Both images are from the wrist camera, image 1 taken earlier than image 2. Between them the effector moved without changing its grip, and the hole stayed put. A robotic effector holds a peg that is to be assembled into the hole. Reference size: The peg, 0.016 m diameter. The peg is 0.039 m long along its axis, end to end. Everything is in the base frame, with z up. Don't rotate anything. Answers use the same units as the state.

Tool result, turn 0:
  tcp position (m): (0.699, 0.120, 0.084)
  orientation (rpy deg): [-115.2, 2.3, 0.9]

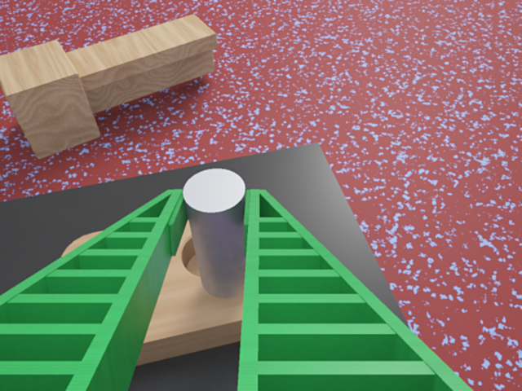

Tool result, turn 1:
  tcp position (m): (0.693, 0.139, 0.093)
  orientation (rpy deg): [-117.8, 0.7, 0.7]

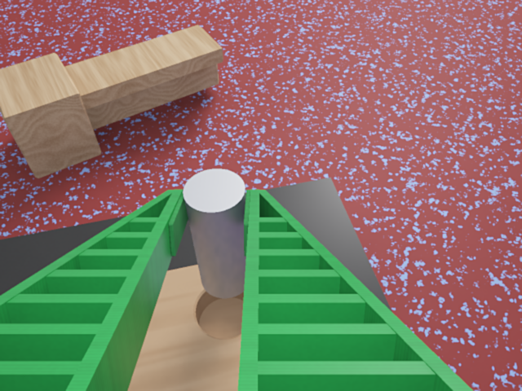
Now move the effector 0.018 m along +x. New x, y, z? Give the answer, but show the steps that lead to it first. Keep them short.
Now at (0.693, 0.139, 0.093)
Move by (0.018, 0.000, 0.000)
x: 0.693 + 0.018 = 0.711
y: 0.139 + 0.000 = 0.139
z: 0.093 + 0.000 = 0.093
Final answer: (0.711, 0.139, 0.093)
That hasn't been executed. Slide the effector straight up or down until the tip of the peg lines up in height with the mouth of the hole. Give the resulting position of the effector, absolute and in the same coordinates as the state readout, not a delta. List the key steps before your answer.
Now at (0.693, 0.139, 0.093)
Move by (0.000, 0.000, -0.013)
x: 0.693 + 0.000 = 0.693
y: 0.139 + 0.000 = 0.139
z: 0.093 - 0.013 = 0.080
Final answer: (0.693, 0.139, 0.080)
